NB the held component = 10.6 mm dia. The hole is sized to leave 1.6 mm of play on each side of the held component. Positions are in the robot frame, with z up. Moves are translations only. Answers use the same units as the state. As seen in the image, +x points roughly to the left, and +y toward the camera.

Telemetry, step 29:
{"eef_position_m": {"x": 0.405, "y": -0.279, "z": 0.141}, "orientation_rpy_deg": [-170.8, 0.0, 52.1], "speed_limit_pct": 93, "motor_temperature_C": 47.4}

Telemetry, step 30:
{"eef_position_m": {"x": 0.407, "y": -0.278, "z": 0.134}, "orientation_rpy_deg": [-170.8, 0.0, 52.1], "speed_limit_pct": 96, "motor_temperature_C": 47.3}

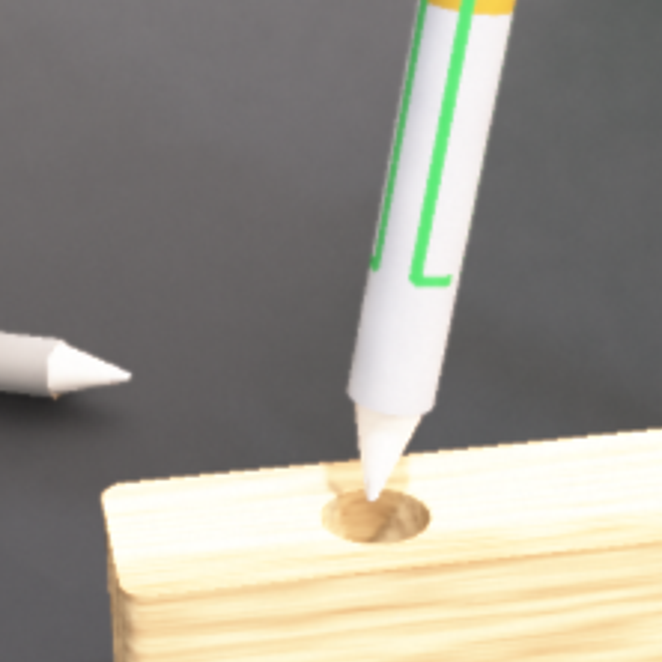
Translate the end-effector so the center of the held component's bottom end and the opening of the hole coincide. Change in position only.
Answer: {"x": -0.001, "y": 0.000, "z": -0.002}
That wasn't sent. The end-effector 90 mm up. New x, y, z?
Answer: {"x": 0.407, "y": -0.278, "z": 0.224}
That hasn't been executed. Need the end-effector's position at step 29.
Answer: {"x": 0.405, "y": -0.279, "z": 0.141}
